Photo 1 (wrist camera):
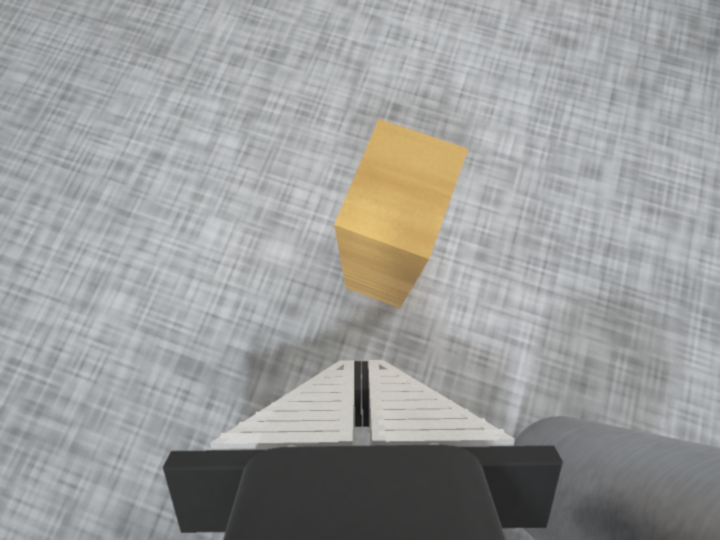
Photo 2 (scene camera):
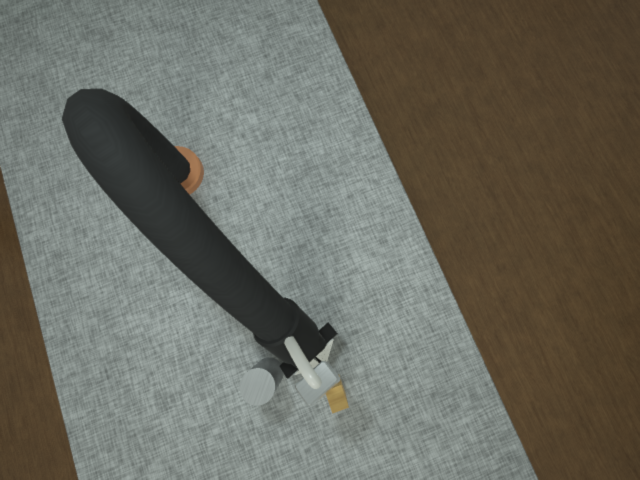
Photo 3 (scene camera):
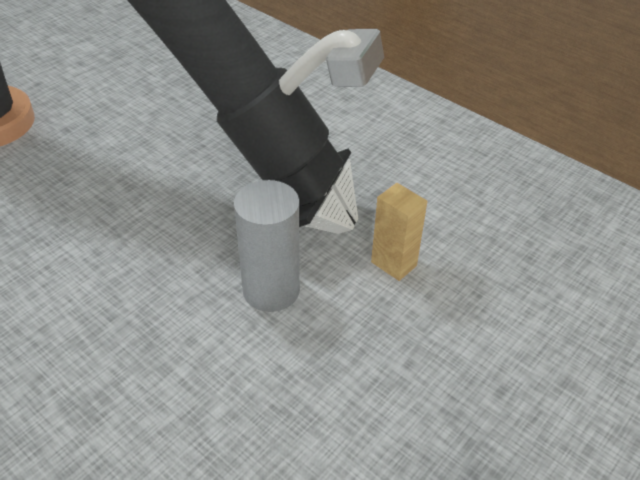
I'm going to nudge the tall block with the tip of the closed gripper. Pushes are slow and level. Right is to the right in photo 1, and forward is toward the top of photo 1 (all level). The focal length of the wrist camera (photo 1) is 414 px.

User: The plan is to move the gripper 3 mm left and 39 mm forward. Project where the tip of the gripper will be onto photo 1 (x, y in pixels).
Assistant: [354, 274]

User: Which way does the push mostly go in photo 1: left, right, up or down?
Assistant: up

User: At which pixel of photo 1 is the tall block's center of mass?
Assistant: [391, 235]

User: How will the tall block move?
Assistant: It slides, and turns clockwise by about 10° (seen from above).

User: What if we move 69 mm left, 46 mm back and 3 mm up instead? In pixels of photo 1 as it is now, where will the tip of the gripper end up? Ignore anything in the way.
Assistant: [150, 526]

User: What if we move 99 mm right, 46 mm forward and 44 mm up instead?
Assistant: [710, 214]
